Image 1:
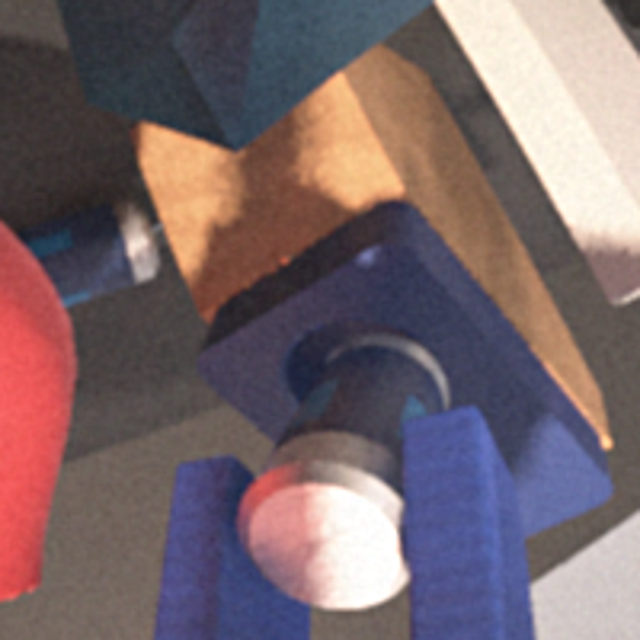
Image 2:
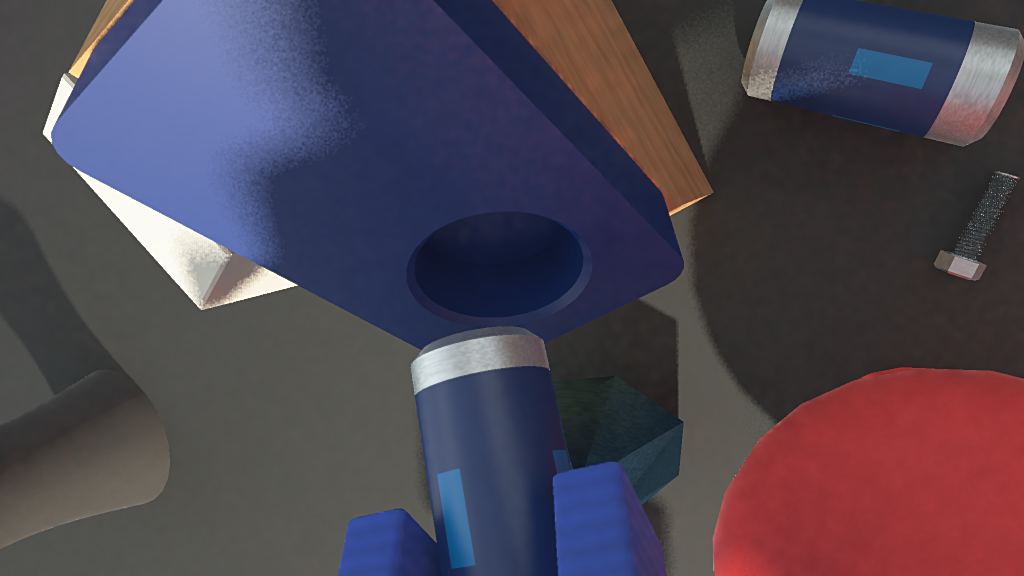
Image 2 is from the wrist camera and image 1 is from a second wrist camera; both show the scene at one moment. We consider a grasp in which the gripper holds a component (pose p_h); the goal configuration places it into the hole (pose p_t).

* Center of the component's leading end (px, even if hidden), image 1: (383, 390)
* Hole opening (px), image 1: (359, 383)
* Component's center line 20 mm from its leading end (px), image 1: (363, 445)
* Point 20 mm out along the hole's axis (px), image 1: (351, 463)
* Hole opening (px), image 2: (500, 275)
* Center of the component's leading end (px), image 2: (475, 344)
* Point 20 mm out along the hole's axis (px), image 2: (509, 382)
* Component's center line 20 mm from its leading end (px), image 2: (498, 466)
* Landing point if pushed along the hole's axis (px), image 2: (473, 301)
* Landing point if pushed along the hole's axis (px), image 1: (386, 357)
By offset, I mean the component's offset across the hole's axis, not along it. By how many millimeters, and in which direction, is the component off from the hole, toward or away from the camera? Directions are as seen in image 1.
7.0 mm toward the camera
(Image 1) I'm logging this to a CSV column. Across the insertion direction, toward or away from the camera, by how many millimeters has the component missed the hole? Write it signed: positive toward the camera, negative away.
7.0
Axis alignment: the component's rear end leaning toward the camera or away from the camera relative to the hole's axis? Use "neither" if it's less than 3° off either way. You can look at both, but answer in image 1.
Toward
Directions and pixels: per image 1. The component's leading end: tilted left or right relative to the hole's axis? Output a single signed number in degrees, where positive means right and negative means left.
+7.6
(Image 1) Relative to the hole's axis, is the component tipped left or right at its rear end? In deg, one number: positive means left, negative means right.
+7.6
